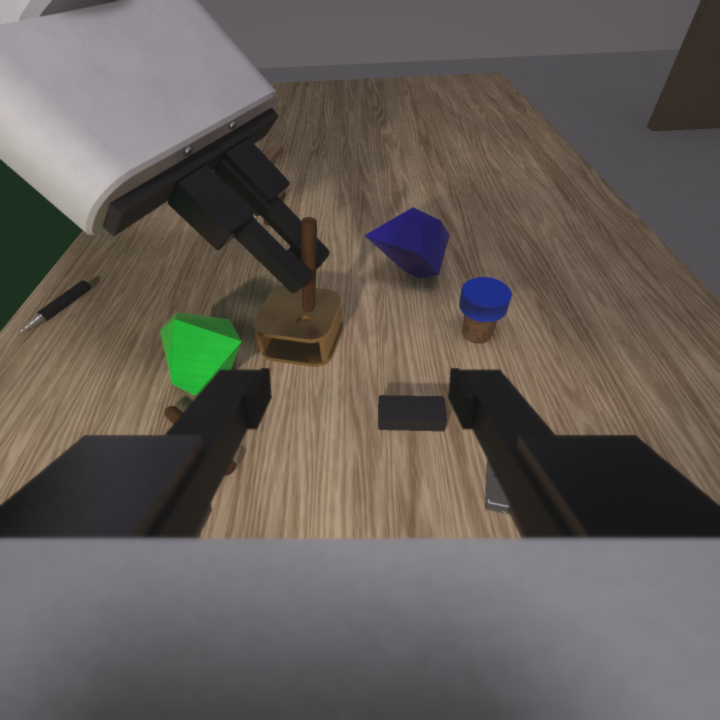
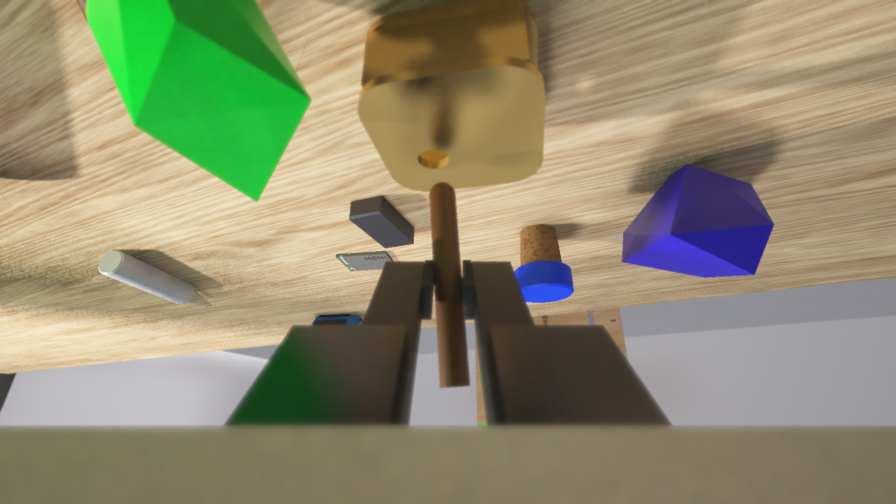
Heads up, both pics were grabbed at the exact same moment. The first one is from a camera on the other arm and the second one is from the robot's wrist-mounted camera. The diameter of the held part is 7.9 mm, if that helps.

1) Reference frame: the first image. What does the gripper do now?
Swing the held part's rear end 7° to the left, pivoting on its leading end. Move the held part 3.5 mm to the left. Then push it straight in.
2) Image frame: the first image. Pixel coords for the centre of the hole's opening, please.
(304,320)
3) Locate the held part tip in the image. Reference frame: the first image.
(308,310)
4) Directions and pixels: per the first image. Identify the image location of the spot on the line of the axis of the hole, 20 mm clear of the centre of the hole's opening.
(299,294)
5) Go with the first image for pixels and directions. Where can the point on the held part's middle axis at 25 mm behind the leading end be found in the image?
(308,276)
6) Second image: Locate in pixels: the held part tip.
(441,183)
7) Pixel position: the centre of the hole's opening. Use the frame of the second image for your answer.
(433,159)
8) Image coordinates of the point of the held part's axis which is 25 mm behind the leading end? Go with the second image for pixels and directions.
(446,263)
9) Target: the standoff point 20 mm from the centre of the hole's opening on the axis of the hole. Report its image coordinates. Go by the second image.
(432,217)
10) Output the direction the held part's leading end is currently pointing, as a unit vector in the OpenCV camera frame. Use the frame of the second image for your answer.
[-0.06, -0.95, 0.30]
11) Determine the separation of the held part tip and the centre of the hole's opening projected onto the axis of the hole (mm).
6.9
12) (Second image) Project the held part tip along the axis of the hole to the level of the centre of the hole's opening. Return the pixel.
(441,164)
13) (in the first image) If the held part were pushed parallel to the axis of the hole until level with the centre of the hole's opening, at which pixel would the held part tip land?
(309,319)
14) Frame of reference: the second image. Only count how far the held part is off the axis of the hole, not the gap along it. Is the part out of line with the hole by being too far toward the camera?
No
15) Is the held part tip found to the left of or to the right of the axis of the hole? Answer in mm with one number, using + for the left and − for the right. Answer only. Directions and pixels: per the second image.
-2.5
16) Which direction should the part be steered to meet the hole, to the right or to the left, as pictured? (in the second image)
It should be steered to the left.
